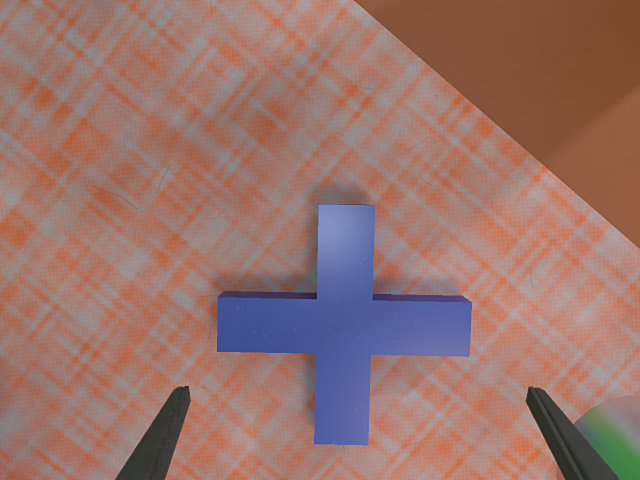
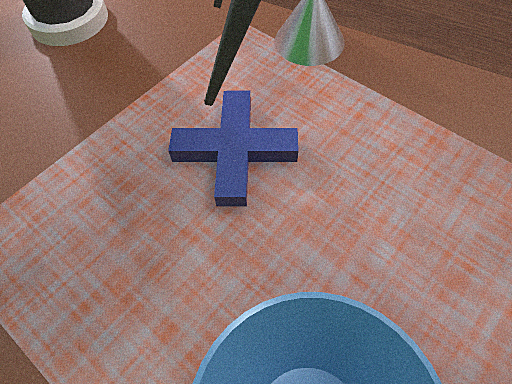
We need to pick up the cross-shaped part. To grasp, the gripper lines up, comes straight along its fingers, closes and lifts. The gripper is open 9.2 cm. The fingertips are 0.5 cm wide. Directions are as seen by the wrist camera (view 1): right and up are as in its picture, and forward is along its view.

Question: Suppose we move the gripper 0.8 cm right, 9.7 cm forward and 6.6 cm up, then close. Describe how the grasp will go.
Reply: The fingers miss it, and close on air.

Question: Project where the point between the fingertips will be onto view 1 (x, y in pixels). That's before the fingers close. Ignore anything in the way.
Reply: [360, 186]

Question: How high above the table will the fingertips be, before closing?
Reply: 1.0 cm
